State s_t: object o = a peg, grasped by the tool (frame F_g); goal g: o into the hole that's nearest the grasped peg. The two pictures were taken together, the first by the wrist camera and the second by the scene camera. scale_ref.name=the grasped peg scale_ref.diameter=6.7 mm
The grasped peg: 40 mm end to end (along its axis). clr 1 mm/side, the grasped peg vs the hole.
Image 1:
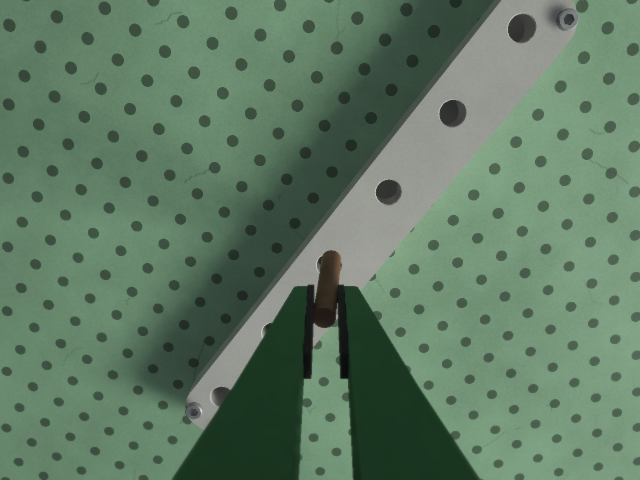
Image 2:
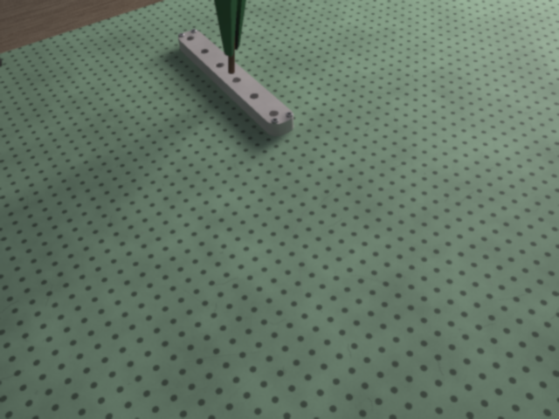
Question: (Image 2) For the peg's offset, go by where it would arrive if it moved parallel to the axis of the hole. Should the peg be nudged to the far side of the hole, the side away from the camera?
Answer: No

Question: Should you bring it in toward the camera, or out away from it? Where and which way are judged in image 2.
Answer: In toward the camera

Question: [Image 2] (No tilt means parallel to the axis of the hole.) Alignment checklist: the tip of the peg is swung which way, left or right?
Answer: left

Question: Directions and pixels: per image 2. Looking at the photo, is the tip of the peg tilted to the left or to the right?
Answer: To the left.

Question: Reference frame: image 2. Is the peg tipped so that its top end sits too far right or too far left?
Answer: right

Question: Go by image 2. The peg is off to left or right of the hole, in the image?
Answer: Left

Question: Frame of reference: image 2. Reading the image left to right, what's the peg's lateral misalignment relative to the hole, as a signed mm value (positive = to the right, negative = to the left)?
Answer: -3.9 mm

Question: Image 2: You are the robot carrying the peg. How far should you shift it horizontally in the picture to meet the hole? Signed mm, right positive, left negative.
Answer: +3.9 mm

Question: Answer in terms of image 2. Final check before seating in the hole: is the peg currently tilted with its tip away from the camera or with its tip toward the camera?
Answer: It is tilted with its tip 7° away from the camera.

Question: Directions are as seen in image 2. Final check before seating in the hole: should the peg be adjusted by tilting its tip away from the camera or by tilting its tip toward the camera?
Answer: It should be adjusted by tilting its tip 7° toward the camera.

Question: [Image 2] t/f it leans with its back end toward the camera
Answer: true
